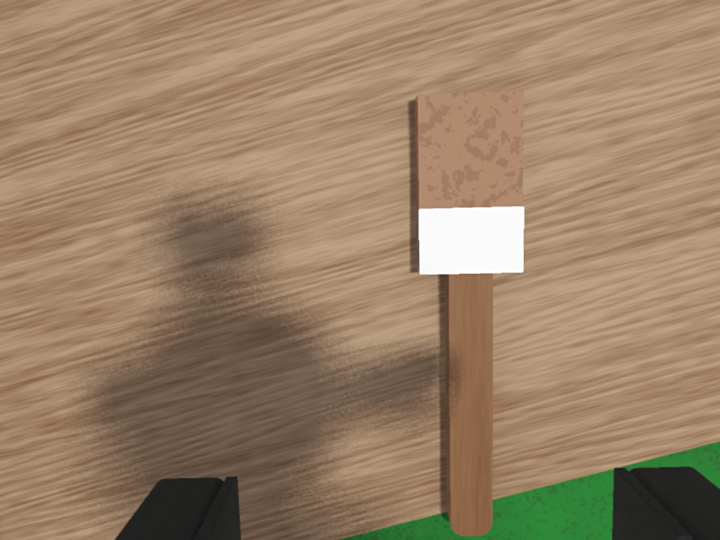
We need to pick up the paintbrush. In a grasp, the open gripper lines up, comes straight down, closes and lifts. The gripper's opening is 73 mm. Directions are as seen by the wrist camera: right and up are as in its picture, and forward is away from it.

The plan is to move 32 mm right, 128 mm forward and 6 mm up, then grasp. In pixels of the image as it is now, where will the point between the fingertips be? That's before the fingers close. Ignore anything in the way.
(466, 366)

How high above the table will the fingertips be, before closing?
7 mm

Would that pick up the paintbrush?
Yes.
